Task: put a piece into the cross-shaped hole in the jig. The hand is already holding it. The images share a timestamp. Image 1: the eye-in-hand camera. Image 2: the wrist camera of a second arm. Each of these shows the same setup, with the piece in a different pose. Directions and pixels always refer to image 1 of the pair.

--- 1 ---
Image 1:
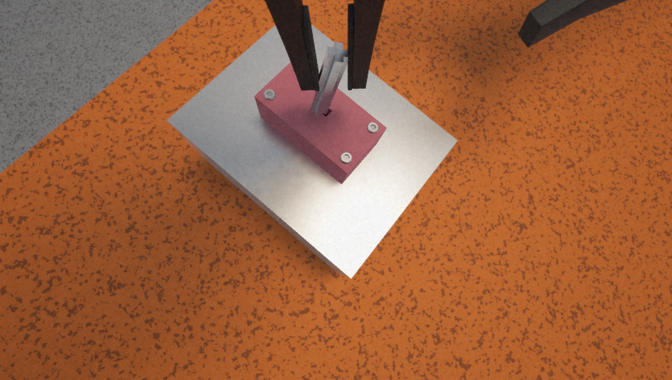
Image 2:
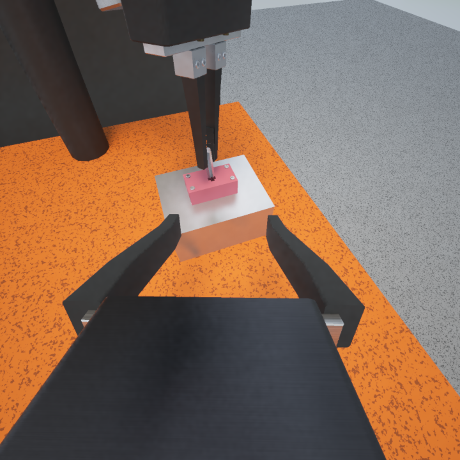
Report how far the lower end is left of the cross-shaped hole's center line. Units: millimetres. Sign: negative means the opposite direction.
1.8

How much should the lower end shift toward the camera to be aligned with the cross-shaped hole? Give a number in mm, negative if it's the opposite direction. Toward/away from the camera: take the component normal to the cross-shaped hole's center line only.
-2.6
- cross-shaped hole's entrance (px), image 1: (321, 107)
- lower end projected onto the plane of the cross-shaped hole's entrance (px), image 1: (317, 112)

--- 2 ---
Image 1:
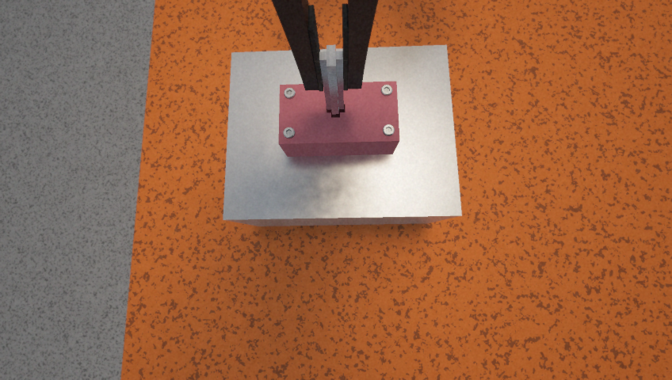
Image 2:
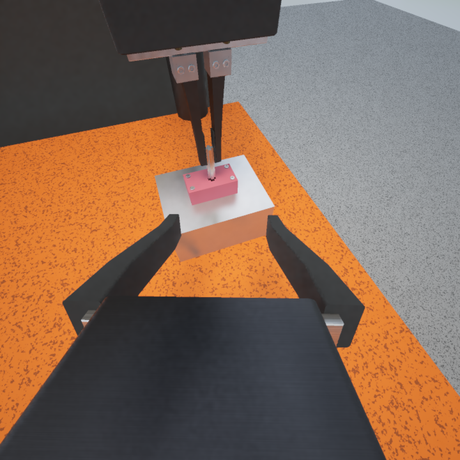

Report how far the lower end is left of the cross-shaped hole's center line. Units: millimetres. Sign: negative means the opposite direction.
0.0

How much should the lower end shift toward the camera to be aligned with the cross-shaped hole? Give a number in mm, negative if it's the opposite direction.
0.0
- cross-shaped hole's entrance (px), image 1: (335, 108)
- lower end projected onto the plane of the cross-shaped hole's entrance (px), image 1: (335, 108)

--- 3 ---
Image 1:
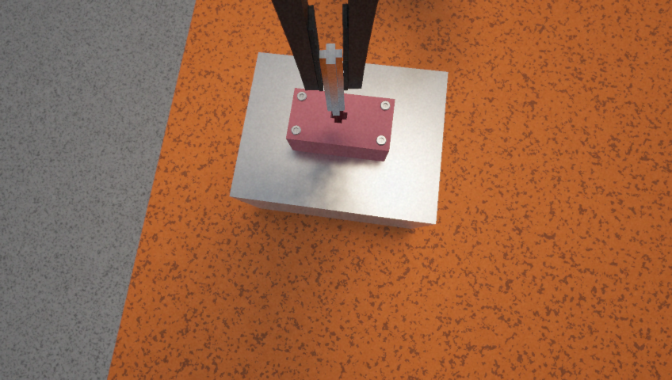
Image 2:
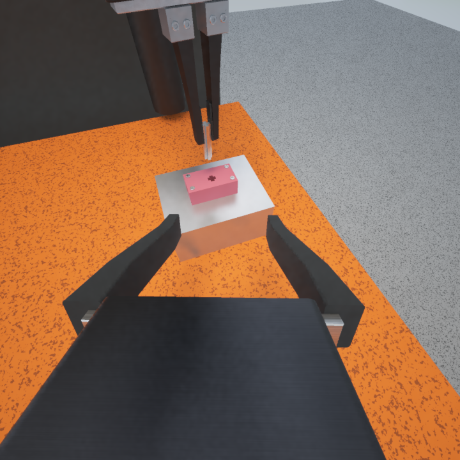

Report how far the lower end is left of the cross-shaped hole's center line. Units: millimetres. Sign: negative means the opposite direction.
1.3

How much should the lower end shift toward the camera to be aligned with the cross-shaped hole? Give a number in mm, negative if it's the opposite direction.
-7.5
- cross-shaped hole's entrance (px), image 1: (338, 115)
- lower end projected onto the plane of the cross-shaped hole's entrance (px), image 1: (337, 127)
